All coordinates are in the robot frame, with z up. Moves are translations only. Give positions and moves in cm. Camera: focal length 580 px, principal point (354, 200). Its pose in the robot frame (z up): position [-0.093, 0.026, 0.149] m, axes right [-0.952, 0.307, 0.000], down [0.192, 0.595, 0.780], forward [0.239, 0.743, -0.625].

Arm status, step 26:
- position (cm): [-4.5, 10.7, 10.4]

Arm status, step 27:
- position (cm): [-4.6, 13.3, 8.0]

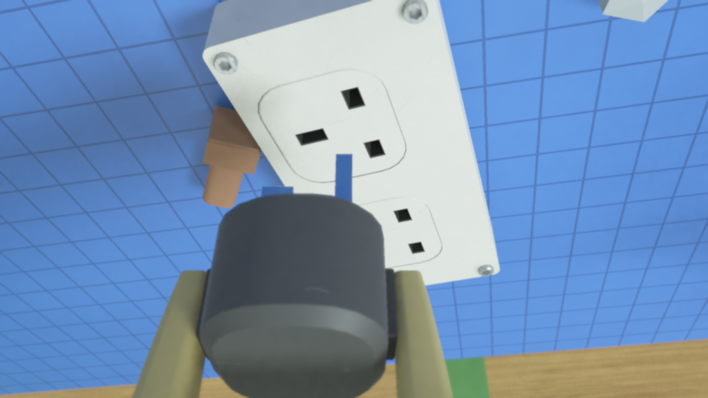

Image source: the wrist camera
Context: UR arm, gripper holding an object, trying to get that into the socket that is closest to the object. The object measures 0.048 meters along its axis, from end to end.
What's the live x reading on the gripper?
-4.6

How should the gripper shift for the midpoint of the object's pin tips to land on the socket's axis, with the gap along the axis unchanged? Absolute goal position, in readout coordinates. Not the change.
[-4.8, 14.5, 8.0]
